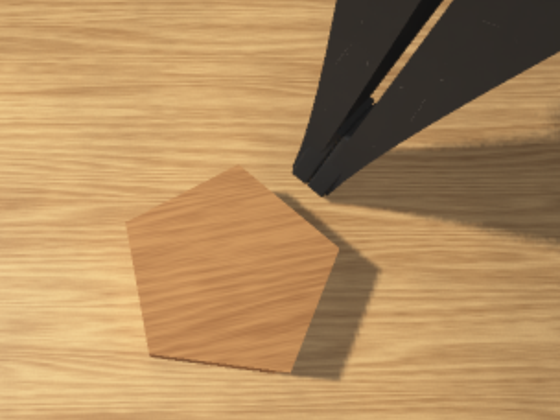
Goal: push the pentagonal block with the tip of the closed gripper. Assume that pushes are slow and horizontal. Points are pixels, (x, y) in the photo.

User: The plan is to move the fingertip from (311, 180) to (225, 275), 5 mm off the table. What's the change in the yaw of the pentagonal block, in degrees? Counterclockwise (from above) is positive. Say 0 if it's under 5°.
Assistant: 0
